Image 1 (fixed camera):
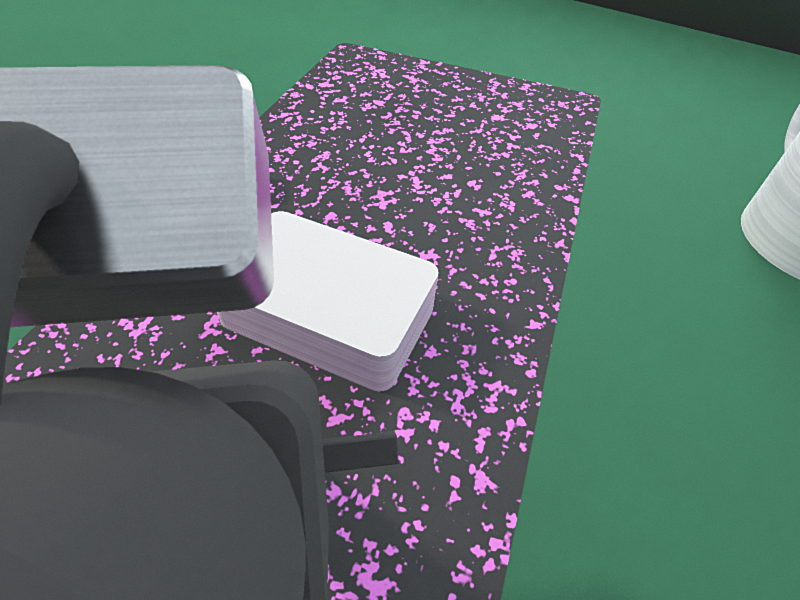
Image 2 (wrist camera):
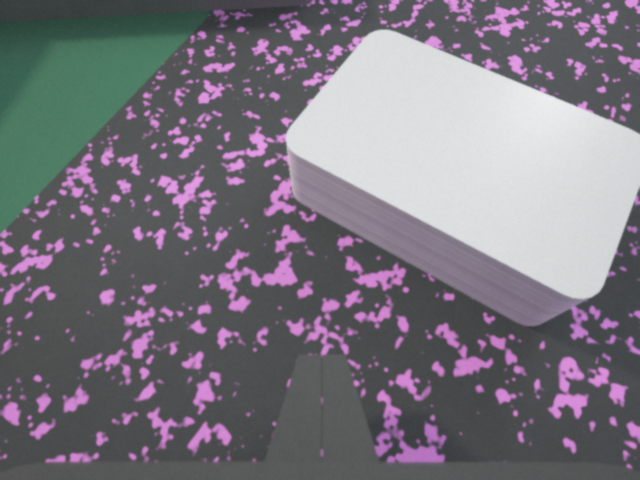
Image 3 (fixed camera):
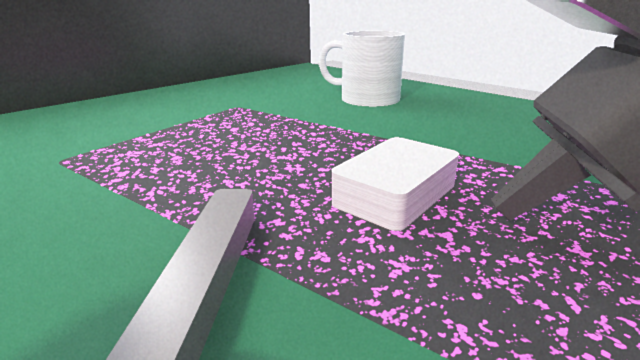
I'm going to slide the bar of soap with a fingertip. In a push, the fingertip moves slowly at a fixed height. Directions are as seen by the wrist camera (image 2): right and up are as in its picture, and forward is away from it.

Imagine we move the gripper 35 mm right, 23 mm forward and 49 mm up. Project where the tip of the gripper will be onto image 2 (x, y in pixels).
(435, 196)

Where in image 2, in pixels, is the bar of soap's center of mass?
(452, 169)

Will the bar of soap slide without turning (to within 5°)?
Yes

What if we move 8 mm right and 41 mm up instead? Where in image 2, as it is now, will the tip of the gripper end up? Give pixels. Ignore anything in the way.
(351, 216)

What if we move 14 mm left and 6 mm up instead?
(268, 354)
